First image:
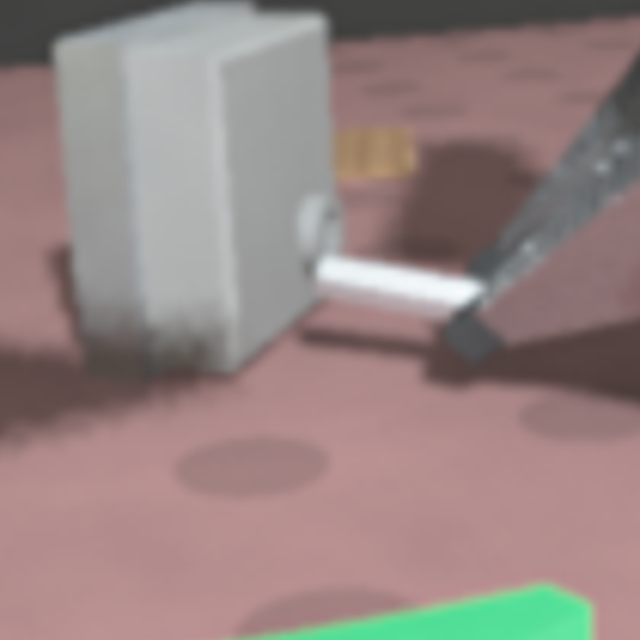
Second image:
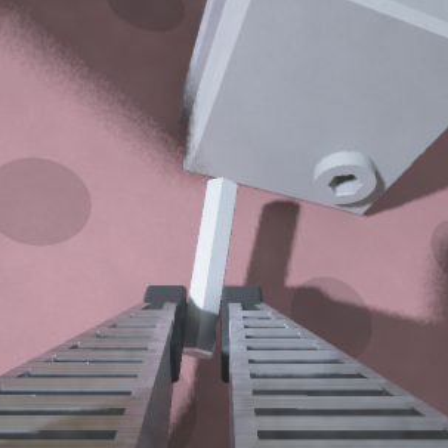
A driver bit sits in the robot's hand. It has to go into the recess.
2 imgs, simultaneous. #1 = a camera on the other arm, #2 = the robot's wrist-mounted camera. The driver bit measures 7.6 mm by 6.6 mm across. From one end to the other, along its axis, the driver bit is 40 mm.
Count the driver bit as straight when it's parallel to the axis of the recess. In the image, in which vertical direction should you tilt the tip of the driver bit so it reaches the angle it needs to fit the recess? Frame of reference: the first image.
Down
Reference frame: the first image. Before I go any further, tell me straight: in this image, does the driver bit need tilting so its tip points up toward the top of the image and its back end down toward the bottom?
No
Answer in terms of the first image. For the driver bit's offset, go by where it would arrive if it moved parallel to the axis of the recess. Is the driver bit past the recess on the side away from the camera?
No
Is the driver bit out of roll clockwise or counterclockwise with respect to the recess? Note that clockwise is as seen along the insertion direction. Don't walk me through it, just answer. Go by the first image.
counterclockwise
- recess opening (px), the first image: (331, 233)
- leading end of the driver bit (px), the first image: (322, 275)
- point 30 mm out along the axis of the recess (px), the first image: (478, 239)
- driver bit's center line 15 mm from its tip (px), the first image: (402, 290)
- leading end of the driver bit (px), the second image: (223, 185)
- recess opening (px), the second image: (344, 185)
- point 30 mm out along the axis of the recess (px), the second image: (348, 291)
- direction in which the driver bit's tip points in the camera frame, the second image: [0.13, -0.96, 0.27]
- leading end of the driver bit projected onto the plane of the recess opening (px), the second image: (225, 149)
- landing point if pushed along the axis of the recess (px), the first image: (268, 272)
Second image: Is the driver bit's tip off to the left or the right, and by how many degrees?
The right, 5°
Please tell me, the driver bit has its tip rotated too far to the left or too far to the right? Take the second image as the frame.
Too far to the right.
